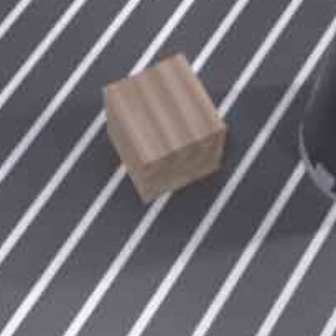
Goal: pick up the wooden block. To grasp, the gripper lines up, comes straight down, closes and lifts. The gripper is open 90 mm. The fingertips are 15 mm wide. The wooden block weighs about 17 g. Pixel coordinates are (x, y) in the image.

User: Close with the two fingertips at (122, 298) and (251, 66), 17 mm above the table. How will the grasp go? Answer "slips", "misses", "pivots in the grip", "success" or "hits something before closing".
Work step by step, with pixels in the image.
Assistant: Way in: clear.
The fingers overlap it by 17 mm from their tips.
They meet a corner or a slope.
That's too steep for friction to hold.
Answer: slips
